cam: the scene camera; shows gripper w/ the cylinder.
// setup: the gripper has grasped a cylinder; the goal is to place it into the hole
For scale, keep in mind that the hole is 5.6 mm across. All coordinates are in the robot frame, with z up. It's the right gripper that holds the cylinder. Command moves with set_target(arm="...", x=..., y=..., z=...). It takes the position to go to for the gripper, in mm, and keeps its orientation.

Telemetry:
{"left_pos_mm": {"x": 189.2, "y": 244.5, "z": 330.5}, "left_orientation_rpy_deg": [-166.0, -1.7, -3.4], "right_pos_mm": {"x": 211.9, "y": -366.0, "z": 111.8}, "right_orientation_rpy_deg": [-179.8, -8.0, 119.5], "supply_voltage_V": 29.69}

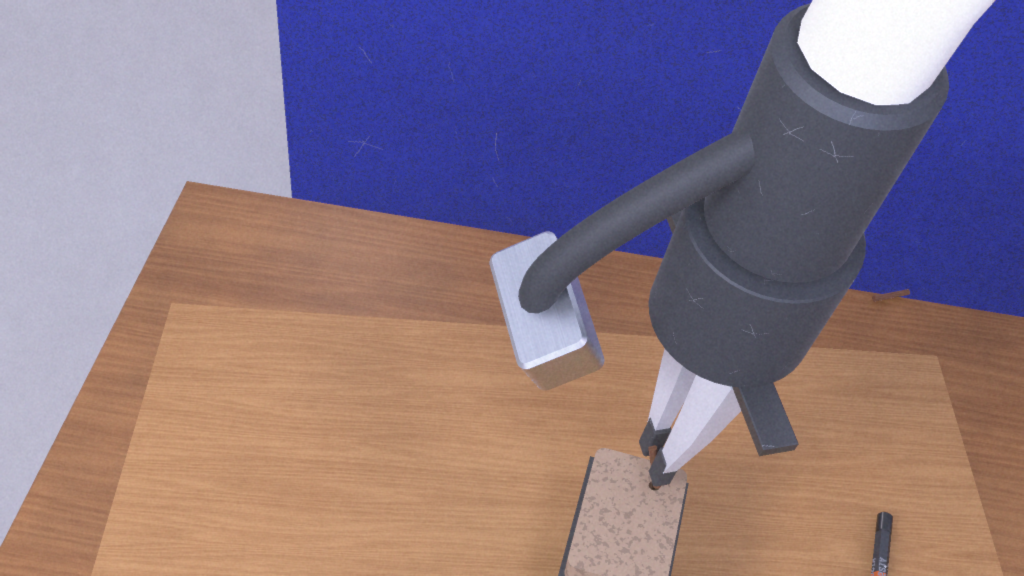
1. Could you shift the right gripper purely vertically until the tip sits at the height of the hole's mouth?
set_target(arm="right", x=211.9, y=-366.0, z=108.6)
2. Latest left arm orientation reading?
[-166.0, -1.7, -3.4]
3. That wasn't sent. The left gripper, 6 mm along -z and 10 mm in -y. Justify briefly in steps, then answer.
Now at {"x": 189.2, "y": 244.5, "z": 330.5}
Move by {"x": 0.0, "y": -10.0, "z": -6.0}
x: 189.2 + 0.0 = 189.2
y: 244.5 - 10.0 = 234.5
z: 330.5 - 6.0 = 324.5
So: set_target(arm="left", x=189.2, y=234.5, z=324.5)
